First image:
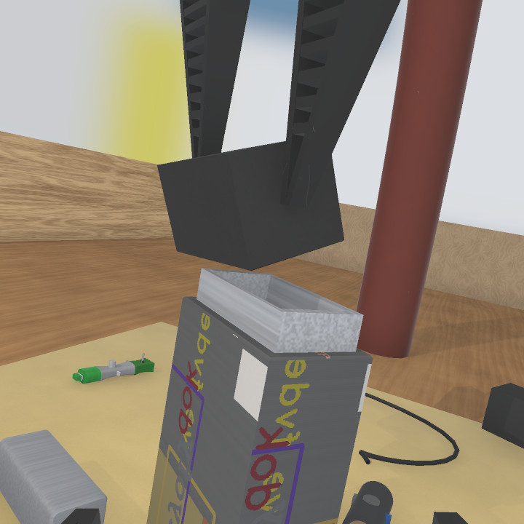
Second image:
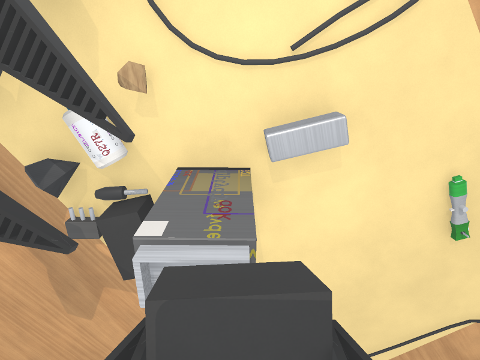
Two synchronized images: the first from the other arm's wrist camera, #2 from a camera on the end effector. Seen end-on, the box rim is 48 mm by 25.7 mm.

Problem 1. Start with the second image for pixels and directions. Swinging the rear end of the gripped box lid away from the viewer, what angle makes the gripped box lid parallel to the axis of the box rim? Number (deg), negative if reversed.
+21
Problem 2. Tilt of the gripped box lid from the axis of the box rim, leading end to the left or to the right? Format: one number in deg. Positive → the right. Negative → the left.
-3
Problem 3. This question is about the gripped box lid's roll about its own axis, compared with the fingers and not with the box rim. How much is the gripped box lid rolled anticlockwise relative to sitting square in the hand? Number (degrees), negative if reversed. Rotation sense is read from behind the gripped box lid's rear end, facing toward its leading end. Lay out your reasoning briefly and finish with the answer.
Across its leading end, its midline runs from (165, 306) to (300, 299)
Square in the fingers, that would run from (165, 305) to (300, 300)
So it's rolled about 1° anticlockwise
Final answer: +1
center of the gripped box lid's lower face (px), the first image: (252, 246)
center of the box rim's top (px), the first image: (275, 289)
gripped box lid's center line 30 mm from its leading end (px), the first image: (234, 151)
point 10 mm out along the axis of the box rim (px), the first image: (281, 255)
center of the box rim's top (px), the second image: (192, 284)
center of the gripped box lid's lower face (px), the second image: (234, 303)
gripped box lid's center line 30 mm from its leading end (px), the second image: (241, 349)
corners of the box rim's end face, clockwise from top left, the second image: (132, 259), (249, 260), (248, 308), (139, 307)
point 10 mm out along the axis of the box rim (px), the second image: (188, 303)
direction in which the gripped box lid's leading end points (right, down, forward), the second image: [-0.08, -0.01, 1.00]
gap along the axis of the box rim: 9.2 mm
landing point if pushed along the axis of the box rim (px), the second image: (234, 286)
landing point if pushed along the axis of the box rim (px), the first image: (247, 275)
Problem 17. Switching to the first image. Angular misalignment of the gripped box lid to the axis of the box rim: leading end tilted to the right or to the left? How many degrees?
right, 20 degrees
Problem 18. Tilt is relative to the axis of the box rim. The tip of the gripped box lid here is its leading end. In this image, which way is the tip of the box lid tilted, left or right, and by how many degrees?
Right, 20 degrees
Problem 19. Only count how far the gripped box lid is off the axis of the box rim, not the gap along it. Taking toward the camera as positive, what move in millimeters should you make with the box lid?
15.5 mm
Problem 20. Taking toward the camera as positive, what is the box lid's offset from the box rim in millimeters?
-15.5 mm
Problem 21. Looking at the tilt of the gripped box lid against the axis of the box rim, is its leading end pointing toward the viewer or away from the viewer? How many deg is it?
away, 7 degrees
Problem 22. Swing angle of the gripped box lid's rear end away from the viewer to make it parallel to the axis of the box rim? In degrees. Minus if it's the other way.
+7
